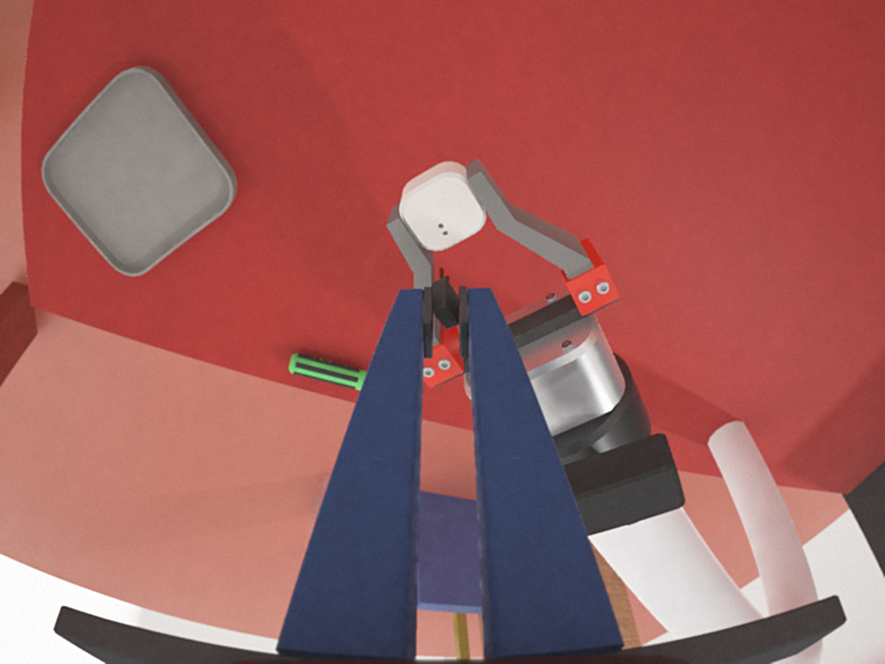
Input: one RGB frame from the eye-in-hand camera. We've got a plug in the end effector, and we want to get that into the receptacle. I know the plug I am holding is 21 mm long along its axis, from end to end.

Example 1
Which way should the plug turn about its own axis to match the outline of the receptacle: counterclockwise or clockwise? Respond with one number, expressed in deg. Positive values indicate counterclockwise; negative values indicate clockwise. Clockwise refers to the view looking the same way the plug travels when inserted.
1.1

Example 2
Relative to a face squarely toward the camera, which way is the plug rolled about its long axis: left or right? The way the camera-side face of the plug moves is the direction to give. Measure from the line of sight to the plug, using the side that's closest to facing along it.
Left

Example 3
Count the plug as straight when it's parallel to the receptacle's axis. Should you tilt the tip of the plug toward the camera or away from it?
away

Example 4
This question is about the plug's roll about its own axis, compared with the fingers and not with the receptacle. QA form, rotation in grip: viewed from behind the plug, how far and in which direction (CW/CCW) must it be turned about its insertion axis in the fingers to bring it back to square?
29.1° CW

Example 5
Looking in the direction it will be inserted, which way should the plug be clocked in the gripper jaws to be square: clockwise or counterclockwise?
Clockwise

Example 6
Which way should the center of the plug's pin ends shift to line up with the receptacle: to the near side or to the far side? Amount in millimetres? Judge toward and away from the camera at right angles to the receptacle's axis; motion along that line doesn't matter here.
0 mm

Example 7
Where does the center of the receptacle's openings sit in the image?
(443, 229)

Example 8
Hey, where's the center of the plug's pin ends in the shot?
(444, 273)

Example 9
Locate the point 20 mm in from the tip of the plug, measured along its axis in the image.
(446, 315)

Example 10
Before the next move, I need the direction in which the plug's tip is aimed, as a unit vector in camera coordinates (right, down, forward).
[-0.02, -0.67, 0.74]

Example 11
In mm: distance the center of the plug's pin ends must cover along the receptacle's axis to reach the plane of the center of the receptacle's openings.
35 mm

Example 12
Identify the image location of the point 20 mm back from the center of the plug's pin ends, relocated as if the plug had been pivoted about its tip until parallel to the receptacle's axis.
(444, 307)

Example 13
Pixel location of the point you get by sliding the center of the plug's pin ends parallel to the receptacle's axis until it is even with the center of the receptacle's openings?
(443, 229)
